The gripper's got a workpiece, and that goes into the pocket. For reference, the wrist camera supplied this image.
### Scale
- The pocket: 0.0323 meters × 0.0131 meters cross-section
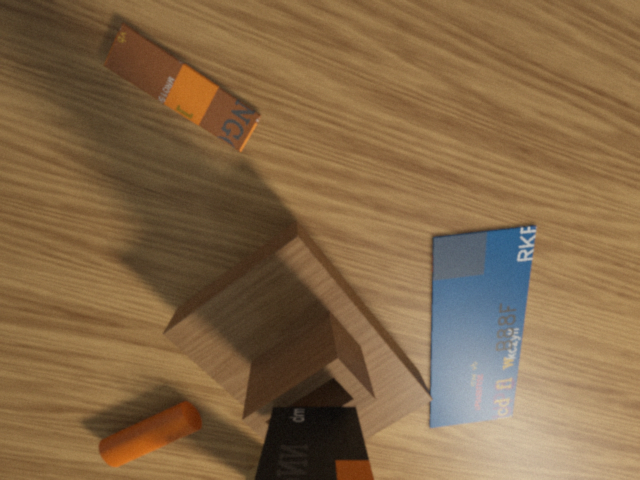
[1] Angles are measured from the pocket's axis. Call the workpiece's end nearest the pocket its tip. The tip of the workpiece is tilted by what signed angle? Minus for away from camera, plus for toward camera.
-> -21°
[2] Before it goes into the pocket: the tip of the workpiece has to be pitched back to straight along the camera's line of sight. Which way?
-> Toward the lens
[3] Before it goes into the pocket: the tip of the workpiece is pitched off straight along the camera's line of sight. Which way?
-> Away from the lens
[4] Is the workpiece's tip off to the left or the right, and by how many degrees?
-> The right, 2°
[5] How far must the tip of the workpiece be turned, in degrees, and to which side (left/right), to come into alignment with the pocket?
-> 2 degrees, left
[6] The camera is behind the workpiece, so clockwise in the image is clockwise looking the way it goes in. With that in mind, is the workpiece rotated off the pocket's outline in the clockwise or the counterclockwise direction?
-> It's rotated off in the clockwise direction.
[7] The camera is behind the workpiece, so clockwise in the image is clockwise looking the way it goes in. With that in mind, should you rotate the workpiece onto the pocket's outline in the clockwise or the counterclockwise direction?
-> Rotate it in the counterclockwise direction.
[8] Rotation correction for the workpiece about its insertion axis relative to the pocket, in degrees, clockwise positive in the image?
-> -38
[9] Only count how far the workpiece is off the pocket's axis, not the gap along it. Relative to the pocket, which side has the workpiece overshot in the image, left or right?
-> Right
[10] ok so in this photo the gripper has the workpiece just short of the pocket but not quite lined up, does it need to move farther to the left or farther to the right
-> farther to the left
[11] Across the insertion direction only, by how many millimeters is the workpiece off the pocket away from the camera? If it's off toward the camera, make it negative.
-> +3 mm
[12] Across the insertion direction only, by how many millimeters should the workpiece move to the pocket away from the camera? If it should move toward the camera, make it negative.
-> -3 mm
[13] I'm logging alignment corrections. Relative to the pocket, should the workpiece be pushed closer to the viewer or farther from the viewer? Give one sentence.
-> It should be pushed closer to the viewer.
